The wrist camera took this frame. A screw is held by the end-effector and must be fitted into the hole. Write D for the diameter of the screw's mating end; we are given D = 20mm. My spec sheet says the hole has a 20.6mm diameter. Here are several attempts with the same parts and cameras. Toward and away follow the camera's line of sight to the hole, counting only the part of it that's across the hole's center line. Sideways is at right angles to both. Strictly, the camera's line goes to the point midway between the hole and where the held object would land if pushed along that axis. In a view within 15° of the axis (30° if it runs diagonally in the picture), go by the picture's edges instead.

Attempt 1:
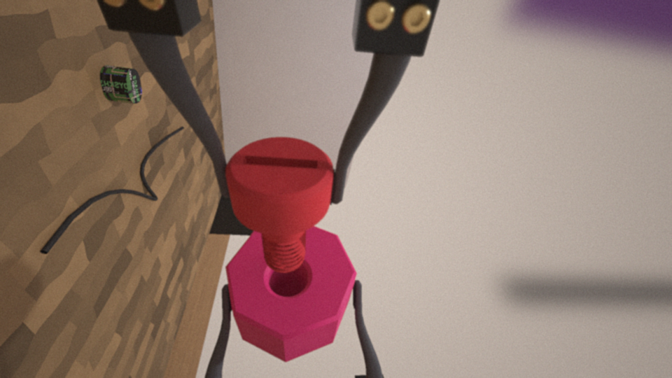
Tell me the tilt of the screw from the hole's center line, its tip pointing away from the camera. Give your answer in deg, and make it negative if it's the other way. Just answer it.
-3
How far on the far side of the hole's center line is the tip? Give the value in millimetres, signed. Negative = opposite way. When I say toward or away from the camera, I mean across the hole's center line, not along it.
3

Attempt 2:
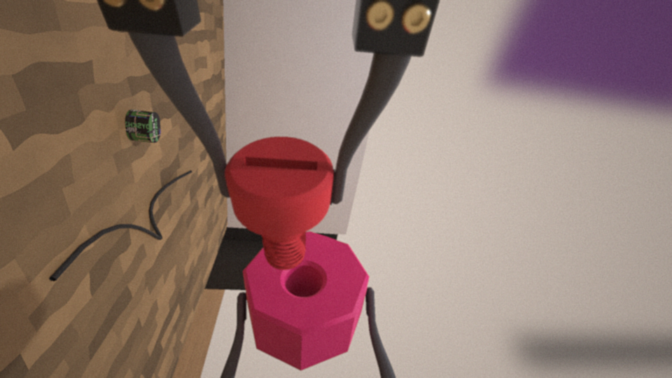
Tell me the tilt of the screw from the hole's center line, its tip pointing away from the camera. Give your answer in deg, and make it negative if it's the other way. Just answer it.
11

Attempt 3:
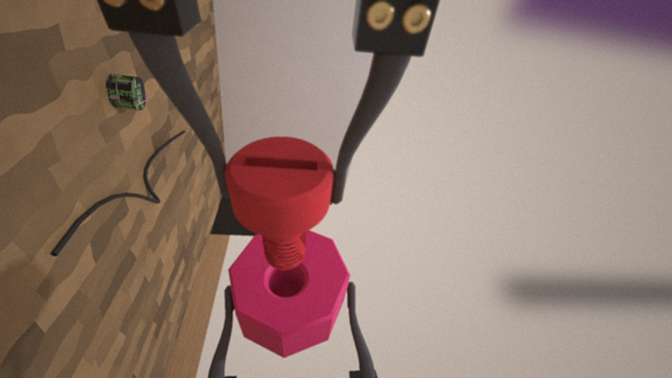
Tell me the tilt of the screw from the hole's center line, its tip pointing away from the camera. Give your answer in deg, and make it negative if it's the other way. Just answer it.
0
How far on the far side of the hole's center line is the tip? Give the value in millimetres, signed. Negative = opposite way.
0

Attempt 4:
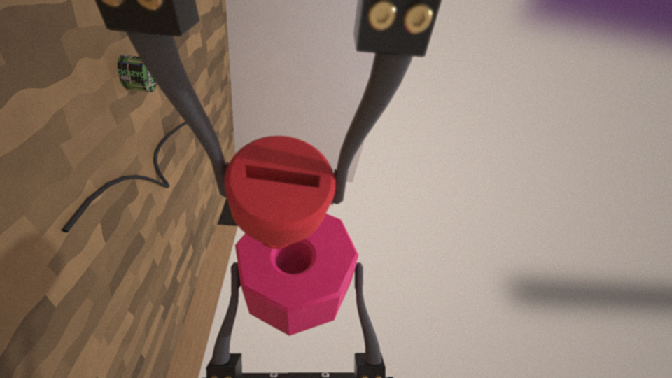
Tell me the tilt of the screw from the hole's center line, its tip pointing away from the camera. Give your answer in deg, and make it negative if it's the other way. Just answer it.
17
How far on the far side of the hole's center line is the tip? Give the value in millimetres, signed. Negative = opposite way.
6

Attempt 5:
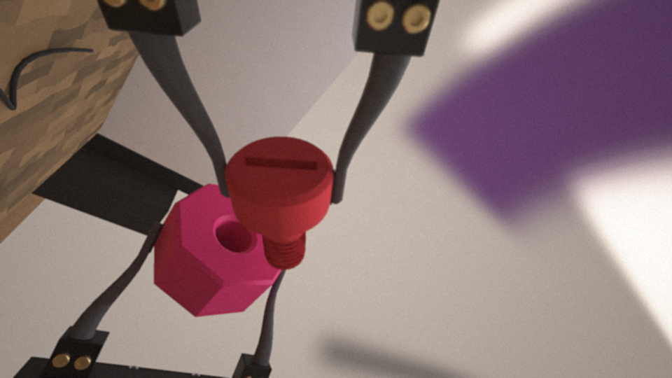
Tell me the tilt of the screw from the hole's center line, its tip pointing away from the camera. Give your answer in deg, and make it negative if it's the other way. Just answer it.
21
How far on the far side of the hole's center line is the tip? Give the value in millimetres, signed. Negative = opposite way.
-5

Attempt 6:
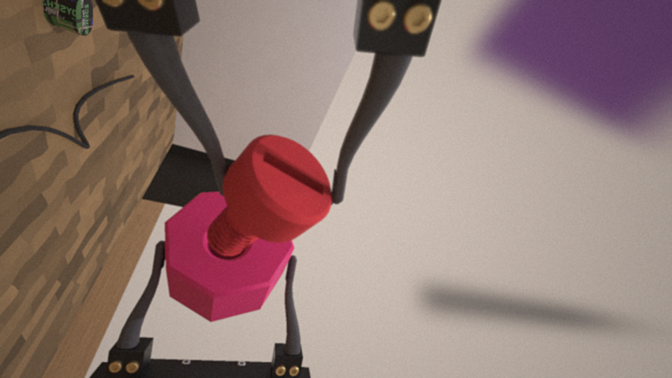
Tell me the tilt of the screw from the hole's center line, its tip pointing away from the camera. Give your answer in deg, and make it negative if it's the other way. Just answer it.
5
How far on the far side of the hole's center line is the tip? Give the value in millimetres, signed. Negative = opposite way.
-7

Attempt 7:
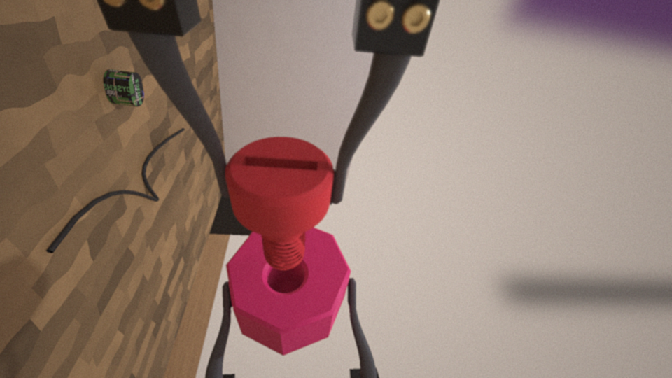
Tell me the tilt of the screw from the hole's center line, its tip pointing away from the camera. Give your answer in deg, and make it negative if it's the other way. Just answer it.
0
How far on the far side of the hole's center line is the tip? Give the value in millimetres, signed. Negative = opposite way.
0

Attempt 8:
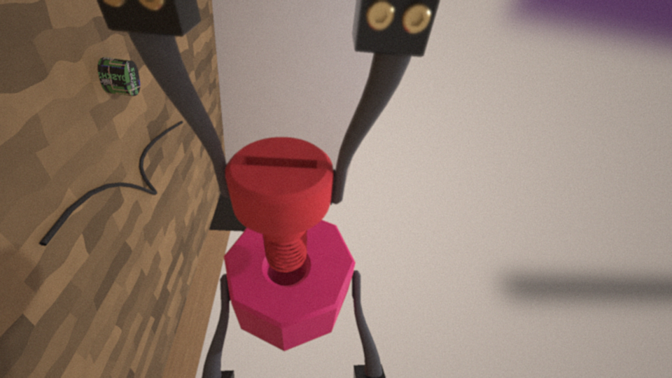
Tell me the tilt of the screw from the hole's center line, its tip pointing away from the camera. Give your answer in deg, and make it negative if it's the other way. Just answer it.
-3
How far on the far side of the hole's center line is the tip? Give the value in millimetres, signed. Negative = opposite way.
0
